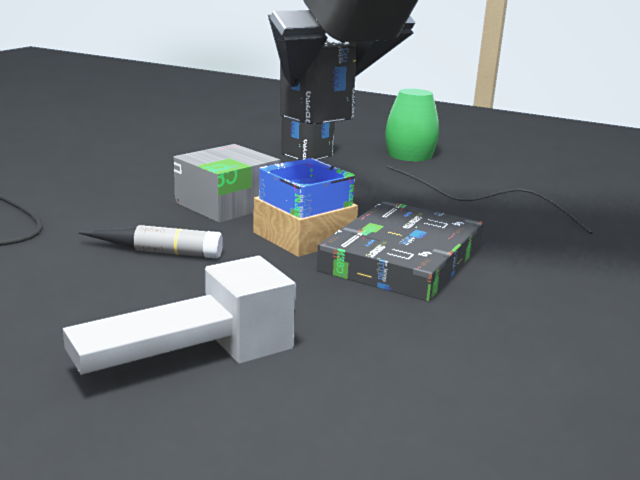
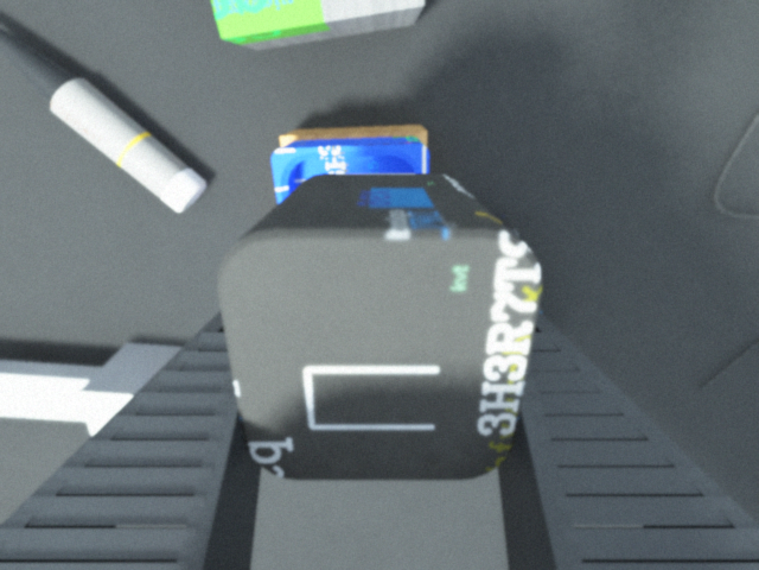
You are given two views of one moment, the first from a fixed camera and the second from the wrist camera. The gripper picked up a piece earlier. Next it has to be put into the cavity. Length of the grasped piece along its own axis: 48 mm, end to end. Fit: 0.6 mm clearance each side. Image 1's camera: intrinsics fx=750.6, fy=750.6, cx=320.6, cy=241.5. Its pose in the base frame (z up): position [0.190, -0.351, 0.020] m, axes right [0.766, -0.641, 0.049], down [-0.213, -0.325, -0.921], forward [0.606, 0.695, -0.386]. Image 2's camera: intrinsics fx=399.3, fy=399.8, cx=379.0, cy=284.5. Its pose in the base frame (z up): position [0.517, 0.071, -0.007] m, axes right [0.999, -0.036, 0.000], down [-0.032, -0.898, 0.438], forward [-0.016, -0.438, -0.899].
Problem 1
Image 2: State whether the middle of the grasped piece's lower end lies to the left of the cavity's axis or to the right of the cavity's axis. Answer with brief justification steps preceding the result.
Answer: Leading end at (379, 257), cavity at (354, 223)
Gap along the axis ≈ 36.9 mm
Pushed straight in, it lands at (379, 215)
Its miss has a component of 24.2 px to the right
Scale that way ≈ 3.02 px/mm
Offset = 24.2 / 3.02 = 8.0 mm
Final answer: right
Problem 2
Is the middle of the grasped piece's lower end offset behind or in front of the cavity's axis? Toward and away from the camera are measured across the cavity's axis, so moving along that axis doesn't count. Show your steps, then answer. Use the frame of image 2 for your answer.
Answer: Image 2: leading end at (379, 257), cavity at (354, 223)
Image 1: leading end at (316, 116), cavity at (307, 171)
Let g be the gap along the axis, d the offset away from image 2's camera, and s the offset to the right in image 2
s ≈ 8.0 mm
In image 2 it looks 7.0 mm out along the axis: 0.3 g + 0.95 d - 0.09 s = 7.0
In image 1 it looks 37.4 mm out along the axis: 0.95 g - 0.26 d + 0.16 s = 37.4
Solving: g = 37.0 mm, d = -3.6 mm
Final answer: in front
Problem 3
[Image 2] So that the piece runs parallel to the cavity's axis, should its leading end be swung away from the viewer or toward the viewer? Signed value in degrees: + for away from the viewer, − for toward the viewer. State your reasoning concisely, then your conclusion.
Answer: Leading end at (379, 257)
30 mm back along its center line: (379, 314)
If it were straight, that would be at (379, 320)
The difference has a component of 6.5 px toward the viewer
At about 4.86 px/mm, that's 6.5 / 4.86 = 1.3 mm
Its back end leans asin(1.3 / 30) = 2° that way, so its leading end points away from the viewer
Final answer: -2
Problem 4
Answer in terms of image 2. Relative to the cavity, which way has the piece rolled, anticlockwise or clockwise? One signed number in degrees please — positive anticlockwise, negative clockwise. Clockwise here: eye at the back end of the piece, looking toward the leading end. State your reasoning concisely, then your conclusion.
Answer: Across its leading end, its midline runs from (300, 257) to (458, 257)
Matched to the cavity, that would run from (300, 260) to (458, 254)
So it's rolled about 2° clockwise
Final answer: -2
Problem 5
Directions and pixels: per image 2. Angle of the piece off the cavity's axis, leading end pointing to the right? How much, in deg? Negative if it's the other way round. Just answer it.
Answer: 0
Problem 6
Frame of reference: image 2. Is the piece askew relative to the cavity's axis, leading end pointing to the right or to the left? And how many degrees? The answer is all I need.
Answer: 0°
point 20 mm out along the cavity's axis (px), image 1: (308, 143)
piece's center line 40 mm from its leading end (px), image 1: (317, 56)
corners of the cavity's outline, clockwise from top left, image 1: (264, 168), (311, 159), (349, 174), (302, 184)
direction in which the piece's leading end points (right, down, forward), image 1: [-0.02, 0.94, 0.35]
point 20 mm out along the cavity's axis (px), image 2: (350, 244)
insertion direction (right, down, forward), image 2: [0.00, -0.44, 0.90]
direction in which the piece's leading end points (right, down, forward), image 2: [0.00, -0.40, 0.92]
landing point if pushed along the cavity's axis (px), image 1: (314, 168)
